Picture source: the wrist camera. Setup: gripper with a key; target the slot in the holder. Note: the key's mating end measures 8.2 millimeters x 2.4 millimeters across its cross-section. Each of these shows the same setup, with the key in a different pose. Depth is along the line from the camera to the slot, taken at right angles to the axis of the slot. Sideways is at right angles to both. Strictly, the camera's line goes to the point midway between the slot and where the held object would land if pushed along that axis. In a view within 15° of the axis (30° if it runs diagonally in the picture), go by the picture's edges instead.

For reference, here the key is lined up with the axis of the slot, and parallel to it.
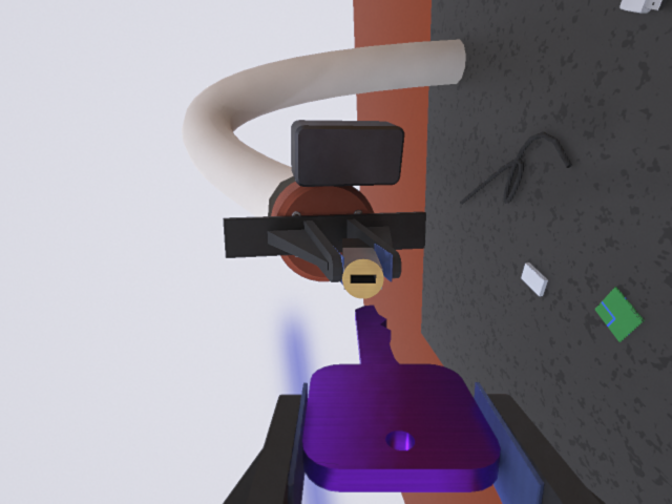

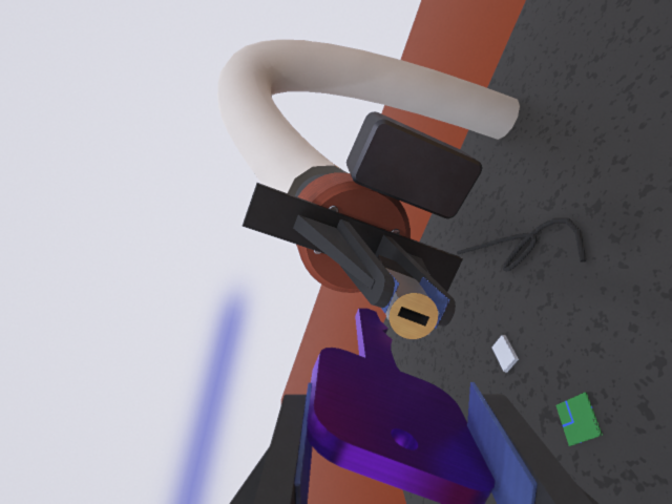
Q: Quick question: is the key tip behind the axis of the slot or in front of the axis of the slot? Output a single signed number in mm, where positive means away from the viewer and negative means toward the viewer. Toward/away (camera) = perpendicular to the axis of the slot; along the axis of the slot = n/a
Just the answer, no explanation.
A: -7.6
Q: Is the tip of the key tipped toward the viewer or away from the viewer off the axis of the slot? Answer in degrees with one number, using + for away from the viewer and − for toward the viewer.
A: 1
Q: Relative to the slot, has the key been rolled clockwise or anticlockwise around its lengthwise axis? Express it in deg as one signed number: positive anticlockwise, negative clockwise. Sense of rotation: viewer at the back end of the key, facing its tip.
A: -1
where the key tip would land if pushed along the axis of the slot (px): (368,305)
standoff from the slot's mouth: 6.6 mm

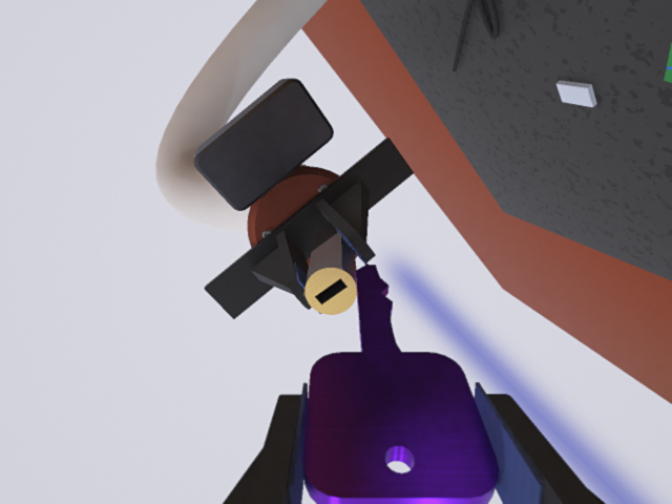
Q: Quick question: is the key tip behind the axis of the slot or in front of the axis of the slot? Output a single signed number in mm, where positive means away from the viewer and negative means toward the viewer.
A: -6.8
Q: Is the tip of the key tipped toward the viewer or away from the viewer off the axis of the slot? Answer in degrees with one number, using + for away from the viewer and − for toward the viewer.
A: -8
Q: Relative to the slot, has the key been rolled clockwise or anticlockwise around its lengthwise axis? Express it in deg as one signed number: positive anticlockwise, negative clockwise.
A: -37
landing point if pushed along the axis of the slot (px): (370,265)
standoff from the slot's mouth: 1.8 mm

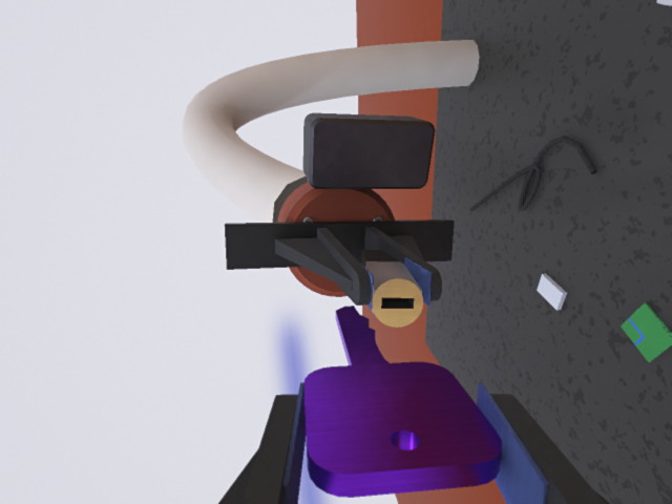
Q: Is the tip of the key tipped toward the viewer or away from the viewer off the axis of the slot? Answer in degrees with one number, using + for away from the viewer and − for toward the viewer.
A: -2
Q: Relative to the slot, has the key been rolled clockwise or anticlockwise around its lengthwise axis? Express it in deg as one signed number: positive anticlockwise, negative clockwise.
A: 1
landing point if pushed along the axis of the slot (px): (349,306)
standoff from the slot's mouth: 2.9 mm

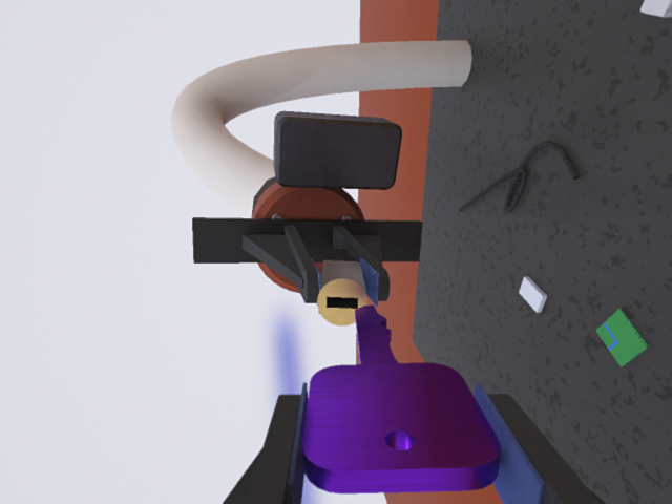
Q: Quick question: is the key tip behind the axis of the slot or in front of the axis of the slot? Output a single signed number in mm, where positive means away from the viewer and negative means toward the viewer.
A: 1.0
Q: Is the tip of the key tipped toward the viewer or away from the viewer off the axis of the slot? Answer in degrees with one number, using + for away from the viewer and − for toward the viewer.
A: 0
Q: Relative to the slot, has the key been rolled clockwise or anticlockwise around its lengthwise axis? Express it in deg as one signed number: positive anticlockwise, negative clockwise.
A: 4
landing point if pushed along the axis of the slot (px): (368,303)
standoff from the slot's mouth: 5.0 mm

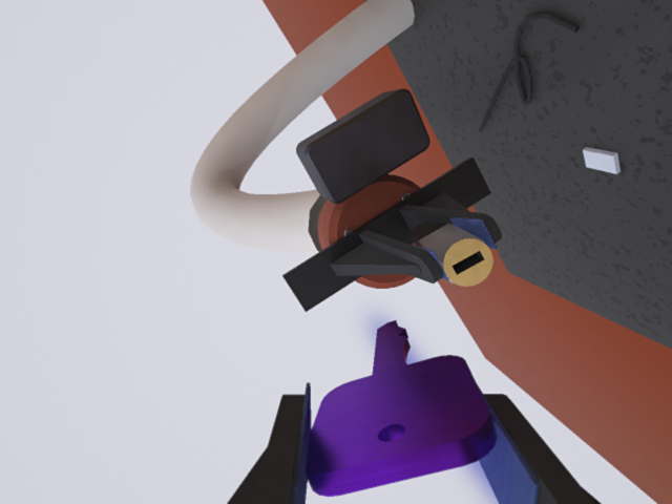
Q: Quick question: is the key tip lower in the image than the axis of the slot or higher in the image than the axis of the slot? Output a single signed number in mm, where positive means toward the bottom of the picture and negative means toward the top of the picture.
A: 15.2
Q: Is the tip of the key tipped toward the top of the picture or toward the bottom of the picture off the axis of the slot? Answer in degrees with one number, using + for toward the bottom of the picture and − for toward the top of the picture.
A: 6
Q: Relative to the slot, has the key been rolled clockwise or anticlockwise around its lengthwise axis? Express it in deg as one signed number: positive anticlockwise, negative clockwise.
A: -10
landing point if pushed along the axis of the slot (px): (388,312)
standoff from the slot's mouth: 9.5 mm

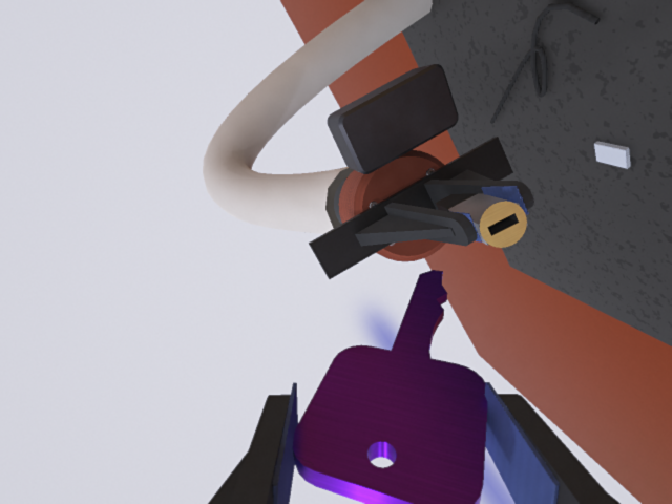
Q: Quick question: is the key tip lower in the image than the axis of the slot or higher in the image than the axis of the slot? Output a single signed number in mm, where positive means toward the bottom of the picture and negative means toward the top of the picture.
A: 9.1
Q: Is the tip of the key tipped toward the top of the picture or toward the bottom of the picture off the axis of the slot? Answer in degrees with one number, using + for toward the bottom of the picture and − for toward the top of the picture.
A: -13
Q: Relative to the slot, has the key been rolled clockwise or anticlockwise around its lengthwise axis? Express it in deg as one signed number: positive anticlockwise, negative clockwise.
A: -28
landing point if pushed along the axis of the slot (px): (420,253)
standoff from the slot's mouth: 22.1 mm

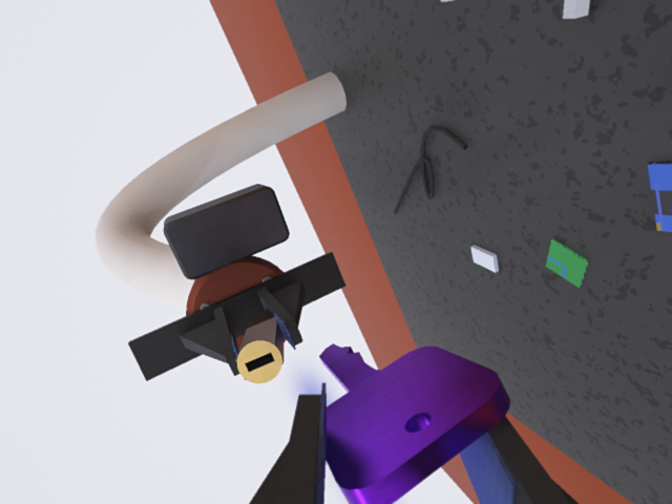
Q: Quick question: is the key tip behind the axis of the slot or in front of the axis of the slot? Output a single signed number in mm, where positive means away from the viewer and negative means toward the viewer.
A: -9.9
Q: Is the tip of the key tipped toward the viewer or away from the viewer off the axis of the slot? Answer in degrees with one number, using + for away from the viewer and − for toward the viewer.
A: 7
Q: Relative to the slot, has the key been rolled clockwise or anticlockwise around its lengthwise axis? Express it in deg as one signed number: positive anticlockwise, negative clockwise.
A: 6
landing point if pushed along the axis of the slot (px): (324,327)
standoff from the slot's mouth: 20.6 mm
